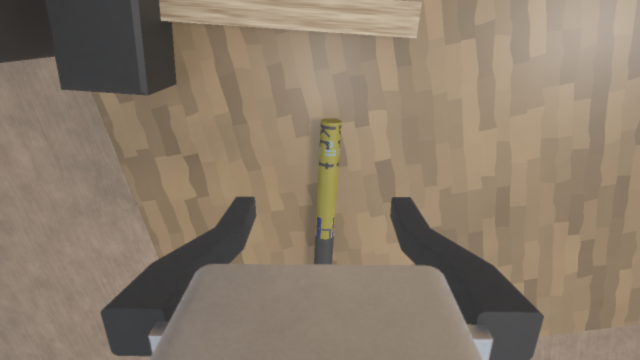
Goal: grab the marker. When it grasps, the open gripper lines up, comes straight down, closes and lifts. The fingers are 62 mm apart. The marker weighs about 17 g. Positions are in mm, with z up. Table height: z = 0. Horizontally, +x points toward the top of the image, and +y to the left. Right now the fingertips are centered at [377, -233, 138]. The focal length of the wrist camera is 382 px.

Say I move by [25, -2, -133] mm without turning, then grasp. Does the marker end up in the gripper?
No.

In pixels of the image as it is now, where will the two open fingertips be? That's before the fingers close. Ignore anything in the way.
[287, 99] and [369, 99]

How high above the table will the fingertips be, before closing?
5 mm

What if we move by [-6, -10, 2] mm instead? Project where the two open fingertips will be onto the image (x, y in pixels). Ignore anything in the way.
[277, 222] and [412, 222]

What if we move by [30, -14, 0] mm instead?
[283, 143] and [428, 144]
